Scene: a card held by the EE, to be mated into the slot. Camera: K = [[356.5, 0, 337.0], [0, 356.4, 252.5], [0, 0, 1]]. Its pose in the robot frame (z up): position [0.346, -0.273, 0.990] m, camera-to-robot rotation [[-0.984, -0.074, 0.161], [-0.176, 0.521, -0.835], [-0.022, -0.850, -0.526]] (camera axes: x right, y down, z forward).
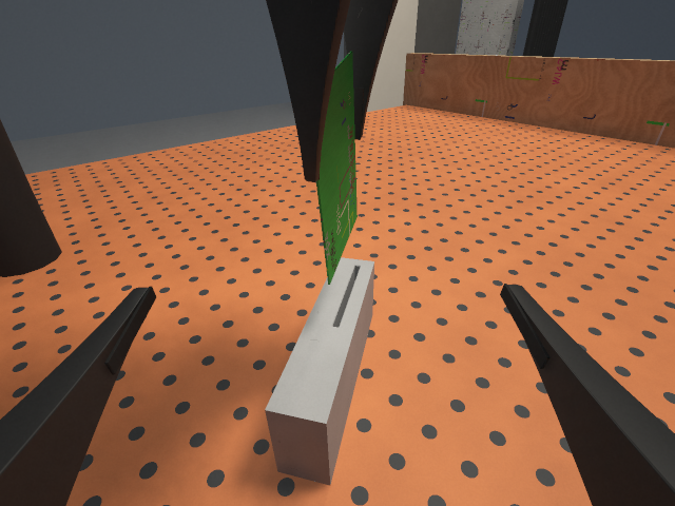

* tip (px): (344, 247)
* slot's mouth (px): (347, 292)
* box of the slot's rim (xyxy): [332, 265, 360, 326]
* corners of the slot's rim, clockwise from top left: (355, 265), (360, 265), (338, 326), (332, 325)
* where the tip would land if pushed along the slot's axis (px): (344, 292)
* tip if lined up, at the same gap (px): (347, 247)

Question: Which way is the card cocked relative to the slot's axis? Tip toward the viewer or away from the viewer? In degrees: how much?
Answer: away, 11 degrees

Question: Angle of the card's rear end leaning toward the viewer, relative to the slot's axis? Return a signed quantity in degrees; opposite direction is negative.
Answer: 11

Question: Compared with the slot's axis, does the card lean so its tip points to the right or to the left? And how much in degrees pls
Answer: right, 2 degrees

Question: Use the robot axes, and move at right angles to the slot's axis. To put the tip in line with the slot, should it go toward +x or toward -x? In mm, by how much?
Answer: -x, 1.7 mm

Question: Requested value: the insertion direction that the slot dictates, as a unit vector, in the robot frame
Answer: [0.00, 0.00, -1.00]

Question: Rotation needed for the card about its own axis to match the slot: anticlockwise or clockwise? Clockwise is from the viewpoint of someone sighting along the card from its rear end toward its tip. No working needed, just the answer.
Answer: anticlockwise

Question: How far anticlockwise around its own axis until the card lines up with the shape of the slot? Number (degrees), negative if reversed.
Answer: 2

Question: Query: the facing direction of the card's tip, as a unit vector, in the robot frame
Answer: [0.00, -0.20, -0.98]
